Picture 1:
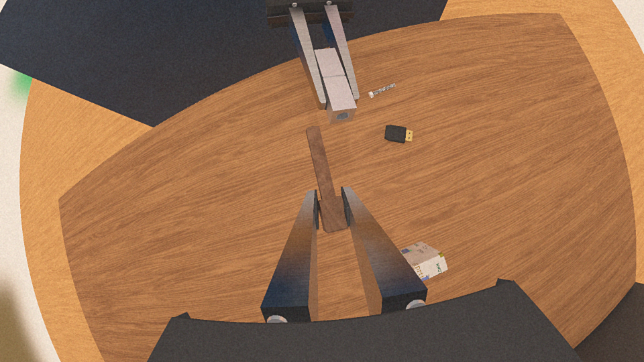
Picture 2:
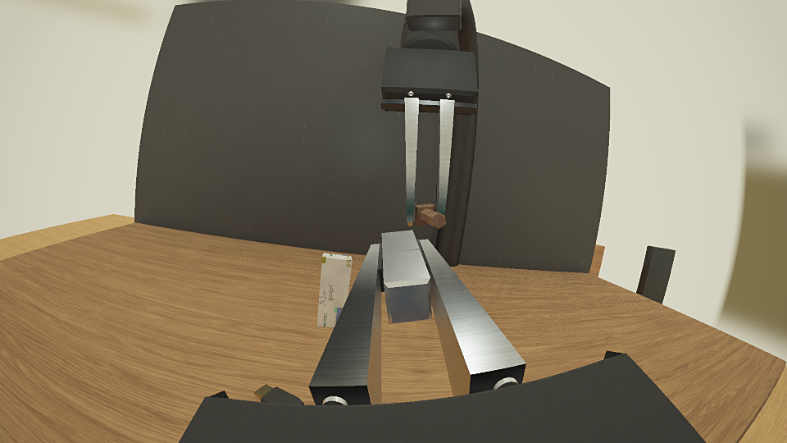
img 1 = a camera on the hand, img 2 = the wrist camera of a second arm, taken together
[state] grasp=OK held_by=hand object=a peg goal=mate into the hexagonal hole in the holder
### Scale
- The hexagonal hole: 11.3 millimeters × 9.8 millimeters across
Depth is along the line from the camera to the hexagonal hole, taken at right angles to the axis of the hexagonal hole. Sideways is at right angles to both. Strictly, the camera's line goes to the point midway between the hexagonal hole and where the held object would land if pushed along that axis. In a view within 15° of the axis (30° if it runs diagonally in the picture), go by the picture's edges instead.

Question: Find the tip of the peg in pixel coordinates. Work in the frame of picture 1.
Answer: (312, 128)

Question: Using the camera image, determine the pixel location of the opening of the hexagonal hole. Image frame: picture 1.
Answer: (342, 116)

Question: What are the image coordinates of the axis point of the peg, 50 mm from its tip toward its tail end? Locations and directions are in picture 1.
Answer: (329, 200)

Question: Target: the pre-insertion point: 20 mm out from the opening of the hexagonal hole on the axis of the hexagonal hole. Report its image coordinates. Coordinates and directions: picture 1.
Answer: (350, 139)

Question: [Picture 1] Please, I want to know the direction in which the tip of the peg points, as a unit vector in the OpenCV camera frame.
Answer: [-0.23, -0.97, 0.09]

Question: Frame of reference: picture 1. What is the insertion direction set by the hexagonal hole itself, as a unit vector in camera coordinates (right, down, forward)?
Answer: [-0.23, -0.94, 0.25]

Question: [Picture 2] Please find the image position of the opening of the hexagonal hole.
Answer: (398, 247)

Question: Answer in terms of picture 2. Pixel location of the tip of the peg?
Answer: (438, 220)

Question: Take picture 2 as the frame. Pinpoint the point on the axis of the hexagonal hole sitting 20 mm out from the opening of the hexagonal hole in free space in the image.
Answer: (396, 236)

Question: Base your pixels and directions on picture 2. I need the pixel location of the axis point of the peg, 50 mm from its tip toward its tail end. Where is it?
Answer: (426, 214)

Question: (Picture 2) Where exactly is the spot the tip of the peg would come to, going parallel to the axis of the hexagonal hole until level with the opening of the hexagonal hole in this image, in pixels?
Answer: (442, 225)

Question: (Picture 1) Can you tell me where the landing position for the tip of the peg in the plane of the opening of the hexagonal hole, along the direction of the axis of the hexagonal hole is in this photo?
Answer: (308, 114)

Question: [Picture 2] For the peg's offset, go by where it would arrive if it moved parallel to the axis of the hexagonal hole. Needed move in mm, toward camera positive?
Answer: -1.6 mm

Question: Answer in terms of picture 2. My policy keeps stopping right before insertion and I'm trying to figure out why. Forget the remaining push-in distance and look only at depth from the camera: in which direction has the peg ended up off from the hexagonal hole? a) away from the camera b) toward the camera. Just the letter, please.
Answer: b

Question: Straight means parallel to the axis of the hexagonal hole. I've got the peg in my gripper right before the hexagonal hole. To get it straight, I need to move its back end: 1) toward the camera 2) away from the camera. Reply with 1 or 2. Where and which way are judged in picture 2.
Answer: 1

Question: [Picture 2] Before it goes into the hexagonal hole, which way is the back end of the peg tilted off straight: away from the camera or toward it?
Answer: The back end is tilted 9° away from the camera.

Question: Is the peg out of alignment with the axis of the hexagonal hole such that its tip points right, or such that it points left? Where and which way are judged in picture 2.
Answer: right
